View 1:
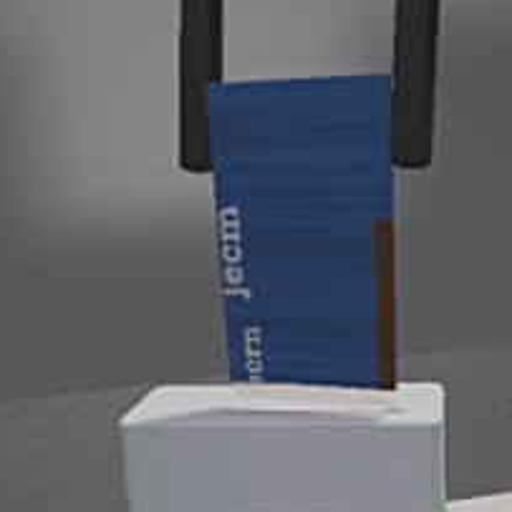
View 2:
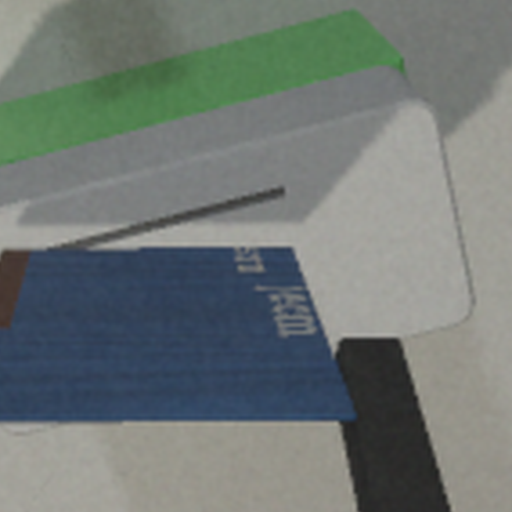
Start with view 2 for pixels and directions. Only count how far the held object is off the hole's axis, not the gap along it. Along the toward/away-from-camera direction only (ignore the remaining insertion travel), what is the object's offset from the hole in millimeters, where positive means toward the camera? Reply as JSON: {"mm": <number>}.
{"mm": -2.0}
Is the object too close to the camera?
No.
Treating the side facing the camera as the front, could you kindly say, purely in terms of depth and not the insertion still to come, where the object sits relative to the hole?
Behind it
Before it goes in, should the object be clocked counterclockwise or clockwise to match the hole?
counterclockwise
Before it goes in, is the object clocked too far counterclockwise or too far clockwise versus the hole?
clockwise
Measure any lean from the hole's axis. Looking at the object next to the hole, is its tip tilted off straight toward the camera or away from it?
Its tip is tilted off away from the camera.
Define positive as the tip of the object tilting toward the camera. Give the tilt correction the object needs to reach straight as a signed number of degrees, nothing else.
3
